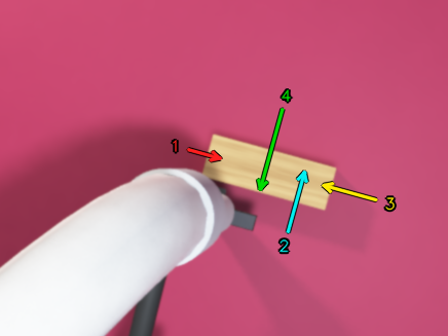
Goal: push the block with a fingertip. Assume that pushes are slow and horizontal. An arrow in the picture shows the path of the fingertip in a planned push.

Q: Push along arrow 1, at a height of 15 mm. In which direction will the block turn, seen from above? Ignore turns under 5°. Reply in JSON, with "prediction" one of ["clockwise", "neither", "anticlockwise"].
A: {"prediction": "neither"}
